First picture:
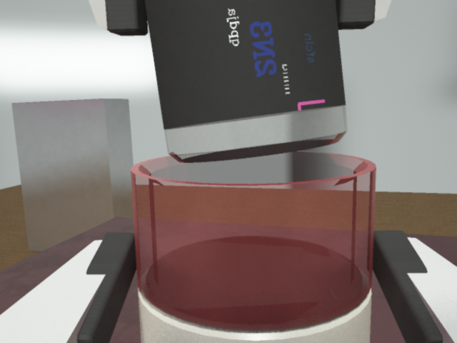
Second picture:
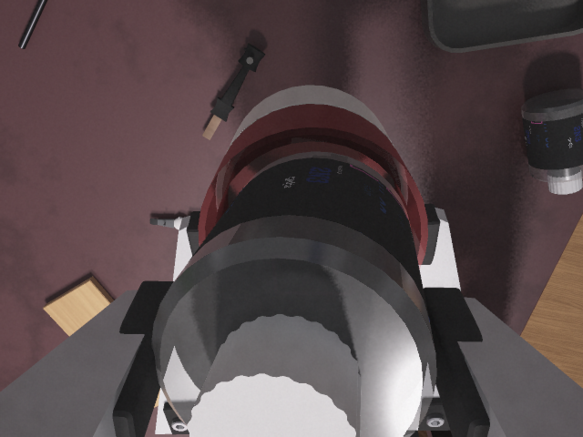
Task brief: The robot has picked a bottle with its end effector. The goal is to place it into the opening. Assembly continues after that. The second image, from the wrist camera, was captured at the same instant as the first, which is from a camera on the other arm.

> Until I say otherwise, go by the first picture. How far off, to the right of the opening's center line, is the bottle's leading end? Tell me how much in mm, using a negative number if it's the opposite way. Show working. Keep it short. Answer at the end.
Leading end at (257,150), opening at (251,162)
Gap along the axis ≈ 2.5 mm
Pushed straight in, it lands at (257,161)
Its miss has a component of 6.4 px right
Scale that way ≈ 4.5 px/mm
Offset = 6.4 / 4.5 = 1.4 mm
Answer: 1.4

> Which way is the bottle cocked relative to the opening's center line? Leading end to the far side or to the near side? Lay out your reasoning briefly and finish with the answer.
If it were straight, the bottle would be seen about 84° from end-on
It's seen about 86° from end-on
Its rear end leans 86 - 84 = 2° to the far side, so its leading end points to the near side
Answer: near side

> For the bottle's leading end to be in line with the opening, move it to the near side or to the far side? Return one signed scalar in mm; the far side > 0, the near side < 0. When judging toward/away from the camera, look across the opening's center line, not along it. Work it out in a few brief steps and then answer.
The first picture: leading end at (257,150), opening at (251,162)
The second picture: leading end at (319,237), opening at (312,240)
Let g be the gap along the axis, d the offset away from the first picture's camera, and s the offset to the right in the first picture
s ≈ 1.4 mm
In the first picture it looks 2.8 mm out along the axis: 0.99 g + 0.14 d = 2.8
In the second picture it looks -0.6 mm out along the axis: 0.44 g - 0.9 d + 0.02 s = -0.6
Solving: g = 2.6 mm, d = 1.9 mm
Answer: -1.9
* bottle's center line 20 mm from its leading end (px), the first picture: (246,59)
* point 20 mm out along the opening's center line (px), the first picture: (250,69)
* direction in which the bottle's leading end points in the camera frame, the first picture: [0.13, 0.99, 0.11]
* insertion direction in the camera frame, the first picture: [0.02, 0.99, 0.16]
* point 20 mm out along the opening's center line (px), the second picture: (313,286)
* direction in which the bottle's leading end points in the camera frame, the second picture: [0.14, -0.36, 0.92]
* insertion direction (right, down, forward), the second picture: [0.02, -0.40, 0.92]
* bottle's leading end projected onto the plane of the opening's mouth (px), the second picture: (318,232)

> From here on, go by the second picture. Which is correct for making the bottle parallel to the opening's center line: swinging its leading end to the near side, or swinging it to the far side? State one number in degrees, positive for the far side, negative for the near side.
-3
